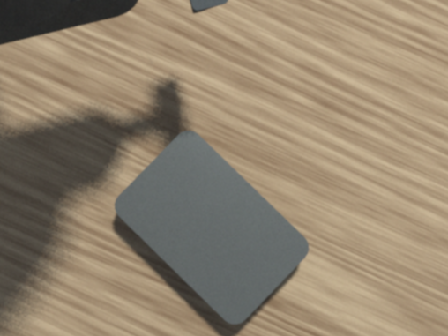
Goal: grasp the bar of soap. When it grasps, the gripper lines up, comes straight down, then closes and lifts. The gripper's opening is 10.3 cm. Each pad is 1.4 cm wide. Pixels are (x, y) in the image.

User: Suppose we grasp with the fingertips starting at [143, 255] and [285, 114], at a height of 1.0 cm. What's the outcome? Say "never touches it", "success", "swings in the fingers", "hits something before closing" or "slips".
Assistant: success
